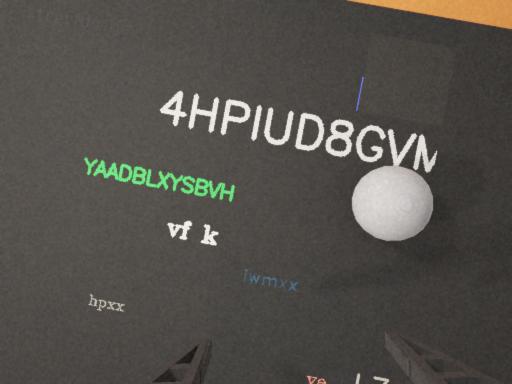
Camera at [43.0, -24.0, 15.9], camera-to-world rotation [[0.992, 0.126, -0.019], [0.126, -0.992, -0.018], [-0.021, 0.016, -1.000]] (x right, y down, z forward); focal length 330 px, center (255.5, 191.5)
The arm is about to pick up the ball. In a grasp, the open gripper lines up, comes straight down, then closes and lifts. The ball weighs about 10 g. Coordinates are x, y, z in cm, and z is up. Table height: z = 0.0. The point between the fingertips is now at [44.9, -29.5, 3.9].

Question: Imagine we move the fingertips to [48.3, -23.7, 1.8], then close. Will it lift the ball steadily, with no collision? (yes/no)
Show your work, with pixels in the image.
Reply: Open fingertips: [315, 199] and [465, 192]
Their height above the table: 1.8 cm
Way in: clear.
The fingers overlap it by 1.4 cm from their tips.
Width at the pads: 3.0 cm
Once gripped, the pads press on it about 10° from head-on.
Weight: about 10 g
Center of mass: [391, 203], 0.3 cm horizontally from the middle of where it's gripped
The pads can hold that.
Answer: yes
